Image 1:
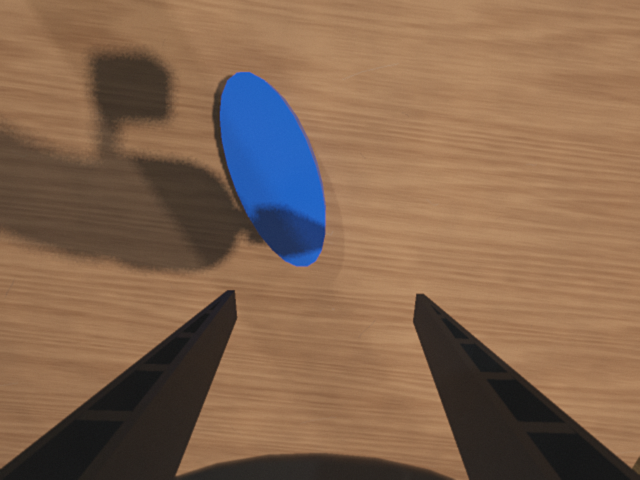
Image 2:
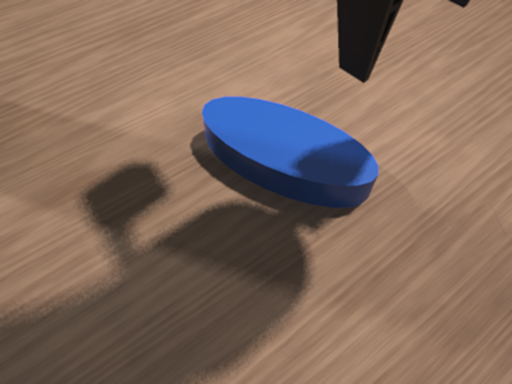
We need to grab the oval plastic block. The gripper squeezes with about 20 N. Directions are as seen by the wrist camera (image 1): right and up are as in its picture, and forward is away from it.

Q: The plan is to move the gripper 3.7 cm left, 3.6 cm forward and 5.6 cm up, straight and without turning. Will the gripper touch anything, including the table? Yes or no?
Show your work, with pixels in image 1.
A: Path of the gripper's tip: [324, 306] to [257, 192]
Height above the table: 11.3 cm to 6.2 cm
Nothing is in the way.
Answer: No

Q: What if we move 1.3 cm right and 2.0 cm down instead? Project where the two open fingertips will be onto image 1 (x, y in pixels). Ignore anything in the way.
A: [266, 348] and [444, 353]

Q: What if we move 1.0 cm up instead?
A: [236, 281] and [414, 284]
